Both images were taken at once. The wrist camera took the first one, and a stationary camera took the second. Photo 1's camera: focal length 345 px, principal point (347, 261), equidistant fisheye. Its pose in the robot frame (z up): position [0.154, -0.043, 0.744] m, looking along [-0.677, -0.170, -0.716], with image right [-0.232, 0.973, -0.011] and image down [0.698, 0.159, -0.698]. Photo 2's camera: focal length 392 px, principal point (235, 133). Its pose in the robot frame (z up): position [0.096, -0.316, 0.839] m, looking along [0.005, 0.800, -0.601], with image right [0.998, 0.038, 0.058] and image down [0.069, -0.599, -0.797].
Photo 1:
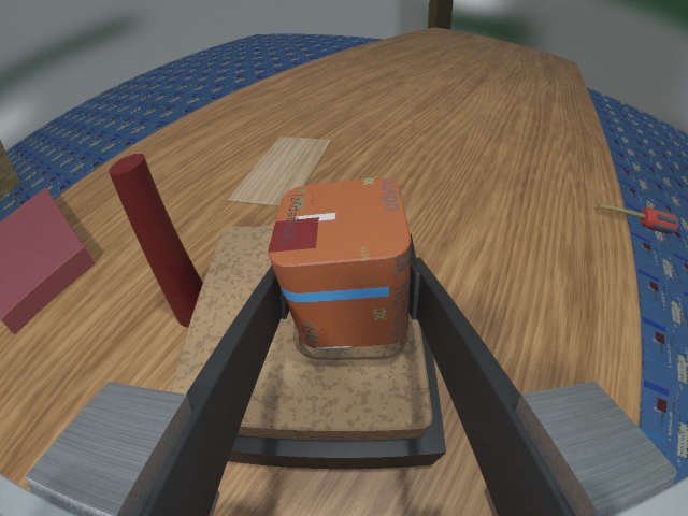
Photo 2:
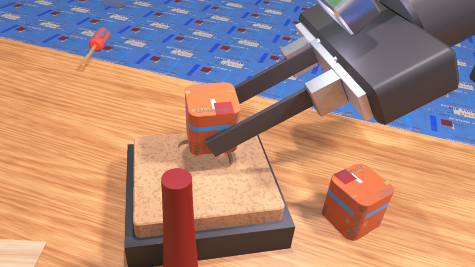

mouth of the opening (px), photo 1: (350, 311)
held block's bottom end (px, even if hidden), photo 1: (353, 303)
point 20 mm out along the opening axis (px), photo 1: (349, 279)
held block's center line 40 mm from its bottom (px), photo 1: (339, 218)
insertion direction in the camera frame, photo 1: [0.01, 0.70, 0.72]
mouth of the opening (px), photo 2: (203, 152)
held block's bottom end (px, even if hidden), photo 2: (211, 137)
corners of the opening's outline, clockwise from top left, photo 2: (176, 138), (223, 135), (232, 166), (181, 170)
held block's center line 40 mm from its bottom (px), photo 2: (211, 99)
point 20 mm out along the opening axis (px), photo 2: (204, 133)
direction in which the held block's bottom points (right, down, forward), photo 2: [-0.05, 0.73, 0.68]
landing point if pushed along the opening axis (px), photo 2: (211, 150)
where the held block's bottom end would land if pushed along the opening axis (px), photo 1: (353, 324)
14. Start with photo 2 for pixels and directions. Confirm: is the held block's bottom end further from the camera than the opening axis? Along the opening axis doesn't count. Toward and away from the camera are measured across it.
yes
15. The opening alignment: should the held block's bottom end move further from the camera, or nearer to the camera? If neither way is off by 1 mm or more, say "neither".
nearer
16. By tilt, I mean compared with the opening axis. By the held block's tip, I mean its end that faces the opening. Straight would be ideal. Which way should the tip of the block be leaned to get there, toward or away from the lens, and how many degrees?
Toward the lens, 6°
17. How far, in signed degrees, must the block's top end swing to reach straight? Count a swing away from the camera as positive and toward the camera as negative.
+6°
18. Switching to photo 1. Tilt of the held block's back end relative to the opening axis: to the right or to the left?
left
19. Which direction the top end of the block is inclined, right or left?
It is inclined to the left.
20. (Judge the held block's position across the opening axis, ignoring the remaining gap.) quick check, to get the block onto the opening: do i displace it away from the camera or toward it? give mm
away from the camera, 6.3 mm
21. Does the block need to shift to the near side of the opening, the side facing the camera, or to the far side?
far
